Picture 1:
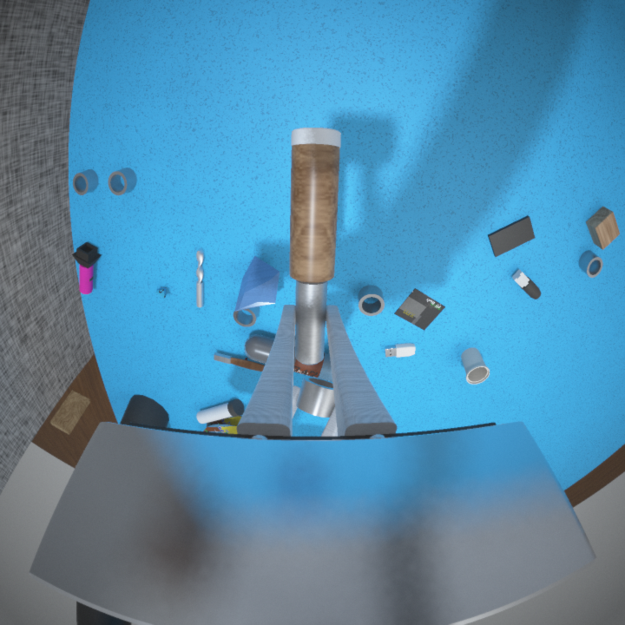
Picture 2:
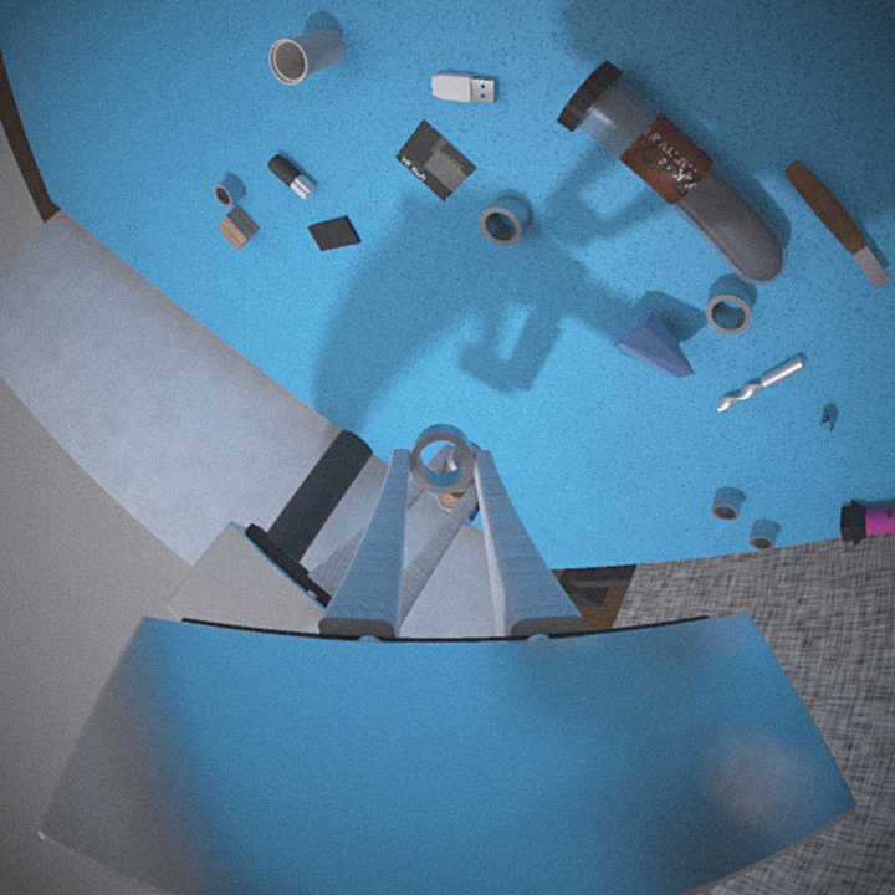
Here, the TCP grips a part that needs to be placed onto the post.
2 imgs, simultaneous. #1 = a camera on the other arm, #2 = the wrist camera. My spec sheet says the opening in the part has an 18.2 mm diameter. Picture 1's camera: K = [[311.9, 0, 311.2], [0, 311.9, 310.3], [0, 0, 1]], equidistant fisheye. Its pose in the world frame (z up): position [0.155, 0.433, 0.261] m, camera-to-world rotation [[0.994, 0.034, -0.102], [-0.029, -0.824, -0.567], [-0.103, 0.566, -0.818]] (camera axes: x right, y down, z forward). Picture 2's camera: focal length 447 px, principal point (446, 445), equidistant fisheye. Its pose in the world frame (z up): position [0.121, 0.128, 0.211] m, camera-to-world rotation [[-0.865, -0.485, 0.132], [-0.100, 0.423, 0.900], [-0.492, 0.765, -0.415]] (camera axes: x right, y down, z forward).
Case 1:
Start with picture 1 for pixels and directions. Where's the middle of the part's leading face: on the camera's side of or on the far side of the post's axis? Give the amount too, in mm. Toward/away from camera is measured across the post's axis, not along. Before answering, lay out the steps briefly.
Picture 1: leading end at (323, 383), post at (309, 359)
Picture 2: leading end at (442, 452), post at (467, 457)
Let g be the gap along the axis, d the offset away from picture 1's camera, and s the offset to the right in picture 1
s ≈ 8.9 mm
In picture 1 it looks 13.9 mm out along the axis: 0.85 g - 0.53 d + 0.02 s = 13.9
In picture 2 it looks -1.2 mm out along the axis: 0.23 g + 0.94 d + 0.24 s = -1.2
Solving: g = 12.1 mm, d = -6.5 mm
Answer: camera's side, 6.5 mm
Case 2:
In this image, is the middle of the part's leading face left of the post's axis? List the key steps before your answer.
Leading end at (323, 383), post at (309, 359)
Gap along the axis ≈ 12.1 mm
Pushed straight on, it lands at (324, 366)
Its miss has a component of 15.5 px right
Scale that way ≈ 1.73 px/mm
Offset = 15.5 / 1.73 = 9.0 mm
Answer: no
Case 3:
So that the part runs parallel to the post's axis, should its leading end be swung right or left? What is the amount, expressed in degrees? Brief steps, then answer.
Leading end at (323, 383)
10 mm back along its center line: (318, 398)
If it were straight, that would be at (322, 396)
The difference has a component of 4.0 px left
At about 1.67 px/mm, that's 4.0 / 1.67 = 2.4 mm
Its tail end leans asin(2.4 / 10) = 14° that way, so its leading end points right
Answer: left, 14°
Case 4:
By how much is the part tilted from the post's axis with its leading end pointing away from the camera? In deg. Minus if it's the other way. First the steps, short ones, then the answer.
Leading end at (323, 383)
10 mm back along its center line: (318, 398)
If it were straight, that would be at (322, 396)
The difference has a component of 4.3 px towards the camera
At about 1.04 px/mm, that's 4.3 / 1.04 = 4.1 mm
Its tail end leans asin(4.1 / 10) = 24° that way, so its leading end points away from the camera
Answer: 24
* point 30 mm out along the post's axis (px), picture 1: (308, 398)
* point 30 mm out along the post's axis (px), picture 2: (473, 440)
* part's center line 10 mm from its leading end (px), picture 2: (442, 459)
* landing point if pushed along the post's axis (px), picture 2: (441, 458)
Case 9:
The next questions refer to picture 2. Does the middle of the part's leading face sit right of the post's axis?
no
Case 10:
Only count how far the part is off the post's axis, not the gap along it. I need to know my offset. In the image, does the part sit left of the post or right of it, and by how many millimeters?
Left of it, 11.1 mm
